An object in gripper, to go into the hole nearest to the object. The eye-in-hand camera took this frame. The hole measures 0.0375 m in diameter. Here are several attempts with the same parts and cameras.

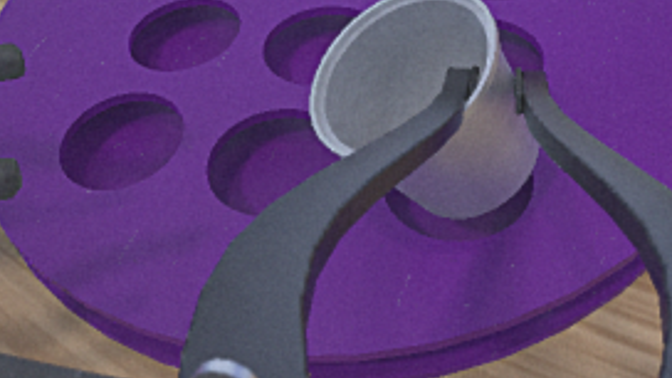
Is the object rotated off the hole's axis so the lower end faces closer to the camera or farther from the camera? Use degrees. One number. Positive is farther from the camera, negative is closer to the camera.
10
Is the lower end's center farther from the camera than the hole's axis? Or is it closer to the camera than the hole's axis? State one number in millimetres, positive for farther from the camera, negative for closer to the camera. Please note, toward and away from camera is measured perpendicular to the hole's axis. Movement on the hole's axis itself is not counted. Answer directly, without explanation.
-0.1
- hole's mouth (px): [458, 180]
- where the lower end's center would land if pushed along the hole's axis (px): [471, 180]

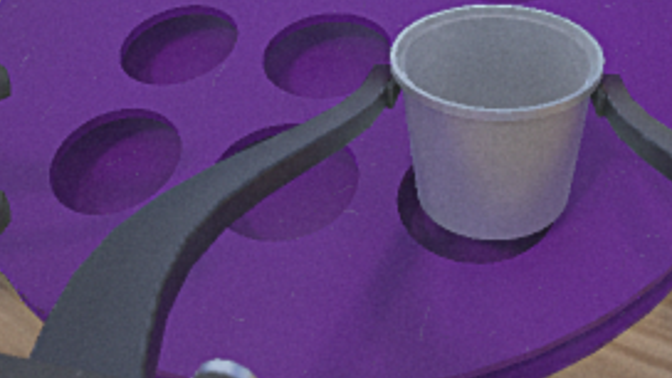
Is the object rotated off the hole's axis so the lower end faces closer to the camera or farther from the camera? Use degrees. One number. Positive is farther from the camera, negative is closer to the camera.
-10
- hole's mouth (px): [477, 197]
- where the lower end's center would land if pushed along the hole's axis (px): [492, 197]

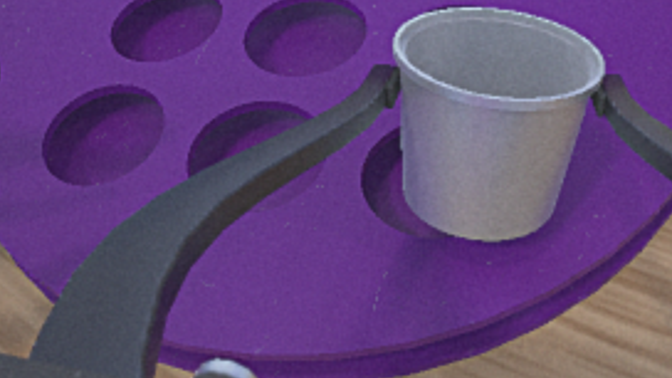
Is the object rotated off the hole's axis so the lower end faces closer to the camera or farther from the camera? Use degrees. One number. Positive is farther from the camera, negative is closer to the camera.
-18
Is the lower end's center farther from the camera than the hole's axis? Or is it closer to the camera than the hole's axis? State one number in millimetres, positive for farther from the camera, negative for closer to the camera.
-12.4
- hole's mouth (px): [436, 174]
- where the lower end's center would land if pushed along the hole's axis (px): [478, 215]

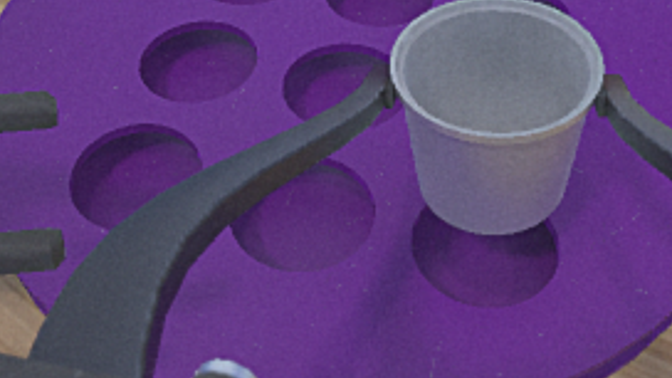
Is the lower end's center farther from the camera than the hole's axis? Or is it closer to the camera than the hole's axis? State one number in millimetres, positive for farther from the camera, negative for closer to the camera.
5.4
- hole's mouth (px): [486, 243]
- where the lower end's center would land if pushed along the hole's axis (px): [482, 224]
